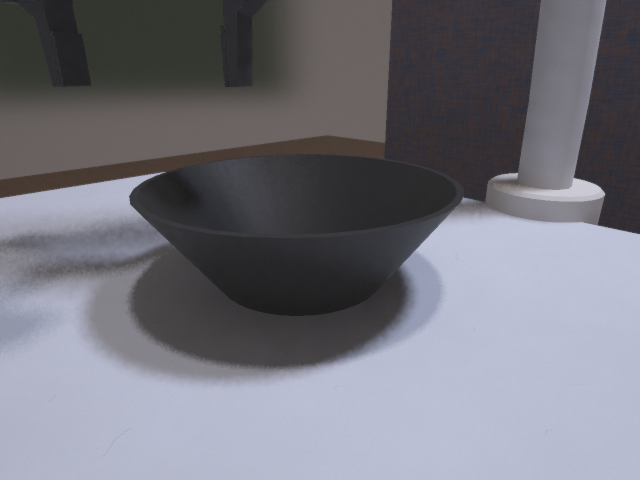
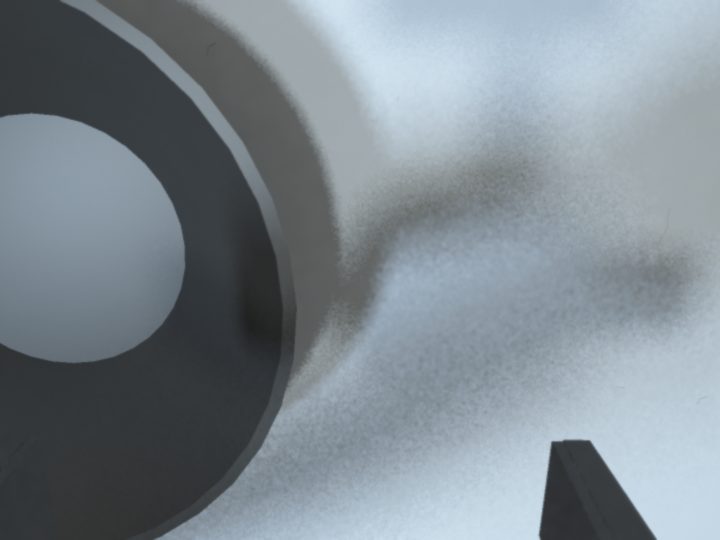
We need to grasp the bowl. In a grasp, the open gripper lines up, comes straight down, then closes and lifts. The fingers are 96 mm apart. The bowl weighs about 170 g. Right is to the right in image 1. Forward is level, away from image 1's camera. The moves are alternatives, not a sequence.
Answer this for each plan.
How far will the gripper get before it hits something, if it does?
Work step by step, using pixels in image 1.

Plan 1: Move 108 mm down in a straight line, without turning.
Path of the gripper's tip: (152, 86) to (176, 259)
Height above the table: 103 mm to -5 mm
After 91 mm, a finger hits the bowl at (250, 234).
Answer: About 91 mm

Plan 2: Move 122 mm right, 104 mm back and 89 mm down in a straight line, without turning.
Path of the gripper's tip: (152, 86) to (385, 318)
Height above the table: 103 mm to 14 mm
After 119 mm, a finger hits the bowl at (406, 234).
Answer: About 119 mm

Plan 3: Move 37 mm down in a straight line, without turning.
Path of the gripper's tip: (152, 86) to (161, 151)
Height above the table: 103 mm to 65 mm
Nothing is in the way.
Answer: All the way

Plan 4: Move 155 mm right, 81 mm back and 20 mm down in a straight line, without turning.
Path of the gripper's tip: (152, 86) to (466, 140)
Height above the table: 103 mm to 83 mm
Nothing is in the way.
Answer: All the way

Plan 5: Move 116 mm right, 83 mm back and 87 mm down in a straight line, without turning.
Path of the gripper's tip: (152, 86) to (365, 290)
Height above the table: 103 mm to 16 mm
After 119 mm, a finger hits the bowl at (410, 238).
Answer: About 119 mm
